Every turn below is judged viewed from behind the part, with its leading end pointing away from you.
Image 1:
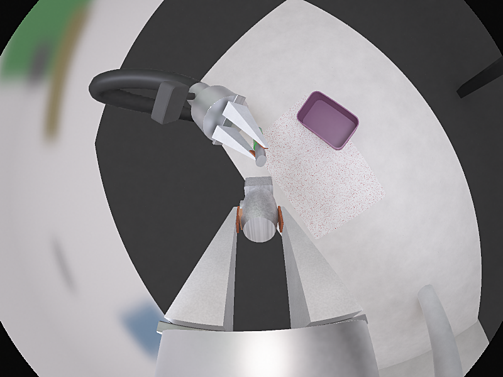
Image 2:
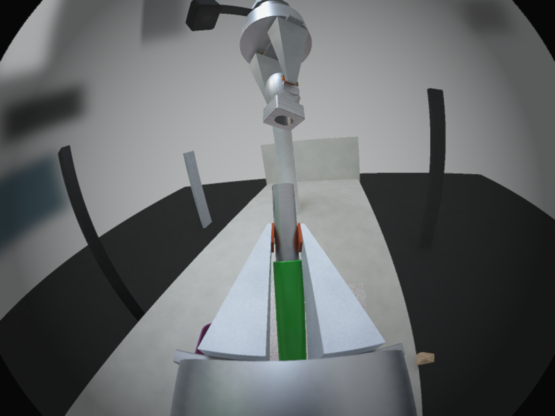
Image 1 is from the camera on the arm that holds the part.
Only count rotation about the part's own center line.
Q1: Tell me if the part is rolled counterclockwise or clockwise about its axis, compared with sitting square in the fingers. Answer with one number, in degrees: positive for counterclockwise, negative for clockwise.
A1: +4
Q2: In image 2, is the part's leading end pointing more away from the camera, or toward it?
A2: Toward
